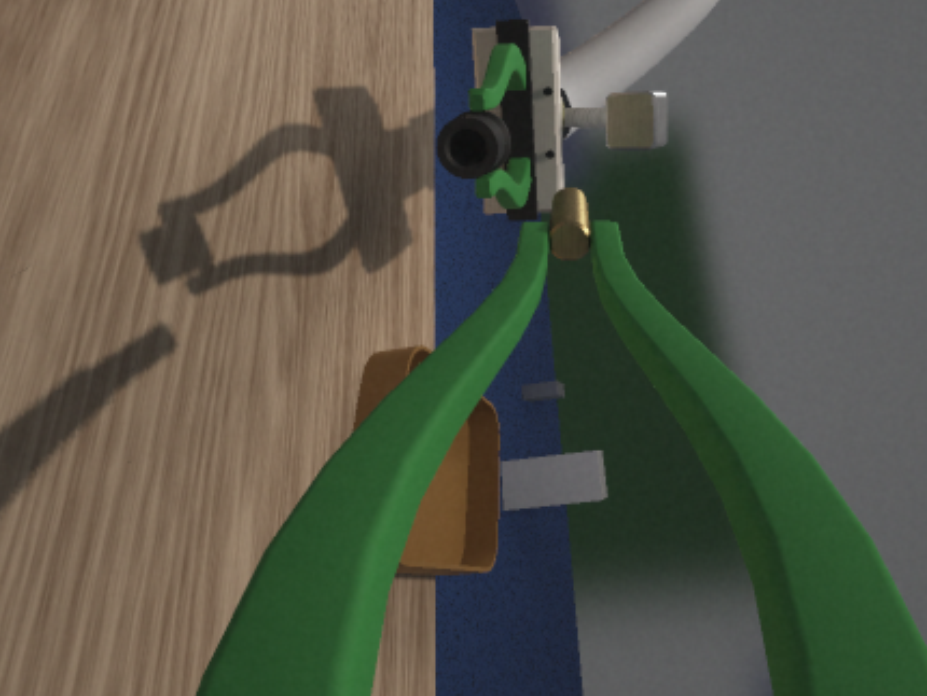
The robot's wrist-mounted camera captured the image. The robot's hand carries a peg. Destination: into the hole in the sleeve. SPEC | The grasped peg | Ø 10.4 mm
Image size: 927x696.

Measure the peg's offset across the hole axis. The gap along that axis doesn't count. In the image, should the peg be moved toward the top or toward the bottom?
Top

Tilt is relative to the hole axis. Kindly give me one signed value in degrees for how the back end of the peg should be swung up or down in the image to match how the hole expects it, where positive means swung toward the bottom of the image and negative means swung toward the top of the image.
-4°

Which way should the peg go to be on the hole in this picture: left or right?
left

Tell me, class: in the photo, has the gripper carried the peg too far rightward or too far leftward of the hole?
It has carried it too far rightward.

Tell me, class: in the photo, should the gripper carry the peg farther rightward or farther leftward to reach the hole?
It should carry it farther leftward.
